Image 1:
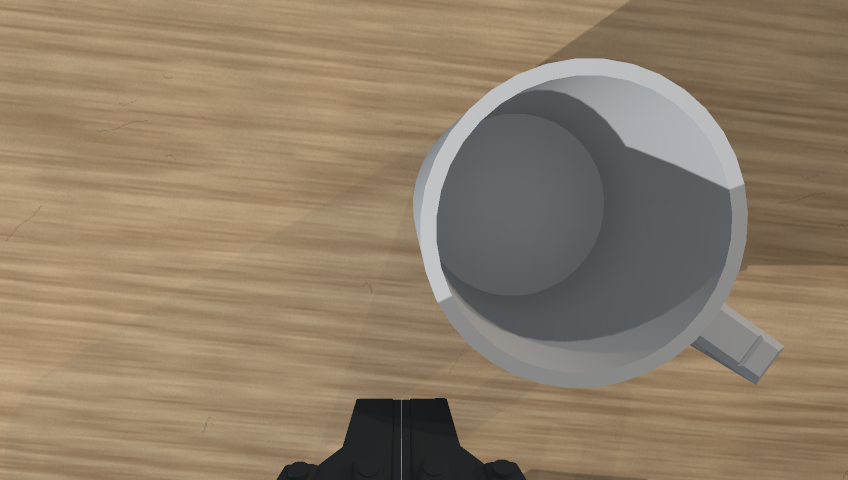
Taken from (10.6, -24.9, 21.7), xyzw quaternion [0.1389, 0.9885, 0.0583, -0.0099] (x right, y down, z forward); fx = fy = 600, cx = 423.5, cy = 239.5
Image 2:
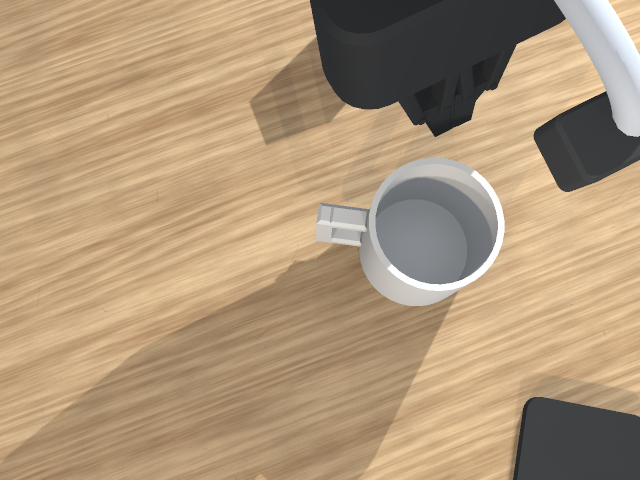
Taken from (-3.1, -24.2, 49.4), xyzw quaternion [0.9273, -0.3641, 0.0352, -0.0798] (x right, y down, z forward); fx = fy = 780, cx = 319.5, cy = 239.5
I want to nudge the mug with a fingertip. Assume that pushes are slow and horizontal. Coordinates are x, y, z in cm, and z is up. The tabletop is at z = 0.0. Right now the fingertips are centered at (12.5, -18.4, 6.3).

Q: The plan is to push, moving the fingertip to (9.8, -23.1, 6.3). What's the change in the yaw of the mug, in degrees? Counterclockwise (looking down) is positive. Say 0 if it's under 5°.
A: -24

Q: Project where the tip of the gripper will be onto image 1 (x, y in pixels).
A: (451, 230)

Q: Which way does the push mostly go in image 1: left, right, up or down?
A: up

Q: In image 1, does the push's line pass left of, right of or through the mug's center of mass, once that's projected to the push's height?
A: Left of it
